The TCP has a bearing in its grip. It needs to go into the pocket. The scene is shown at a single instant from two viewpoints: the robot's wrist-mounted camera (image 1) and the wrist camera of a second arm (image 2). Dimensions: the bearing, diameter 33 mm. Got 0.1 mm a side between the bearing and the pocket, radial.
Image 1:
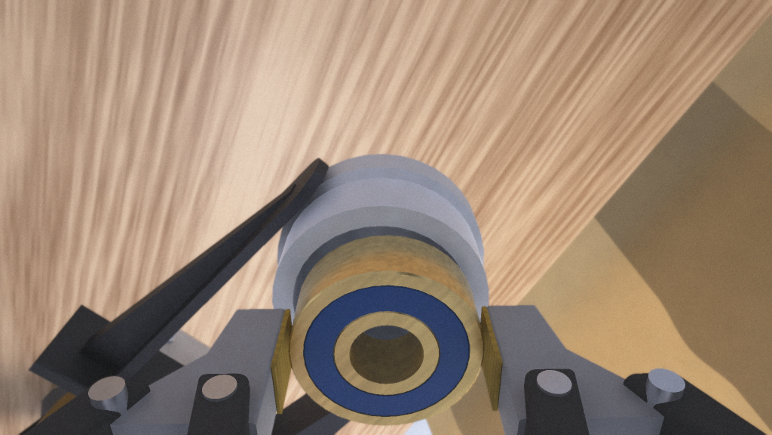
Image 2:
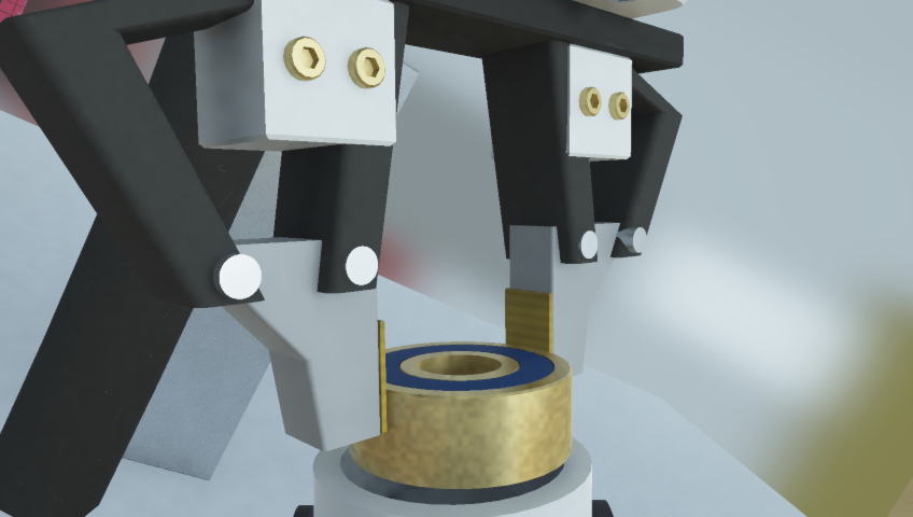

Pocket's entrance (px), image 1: (380, 304)
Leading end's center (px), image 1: (385, 312)
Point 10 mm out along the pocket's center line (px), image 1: (380, 337)
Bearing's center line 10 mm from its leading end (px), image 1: (386, 348)
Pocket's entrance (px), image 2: (452, 455)
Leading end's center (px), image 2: (460, 442)
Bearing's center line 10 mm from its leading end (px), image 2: (459, 376)
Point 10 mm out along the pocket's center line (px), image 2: (451, 389)
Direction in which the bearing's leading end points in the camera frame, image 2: [0.01, 1.00, 0.09]
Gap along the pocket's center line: 1.9 mm
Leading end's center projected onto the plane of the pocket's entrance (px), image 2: (460, 454)
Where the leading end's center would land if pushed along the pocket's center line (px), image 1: (385, 307)

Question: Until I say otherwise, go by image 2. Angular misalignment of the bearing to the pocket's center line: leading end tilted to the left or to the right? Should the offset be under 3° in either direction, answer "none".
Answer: none

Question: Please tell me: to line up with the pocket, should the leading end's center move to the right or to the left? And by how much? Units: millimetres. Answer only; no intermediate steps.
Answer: 1.2 mm left

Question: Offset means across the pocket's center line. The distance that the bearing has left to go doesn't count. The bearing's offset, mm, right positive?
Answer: 1.2 mm

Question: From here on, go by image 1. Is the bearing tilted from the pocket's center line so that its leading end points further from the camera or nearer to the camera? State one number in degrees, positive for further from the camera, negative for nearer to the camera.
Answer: 0
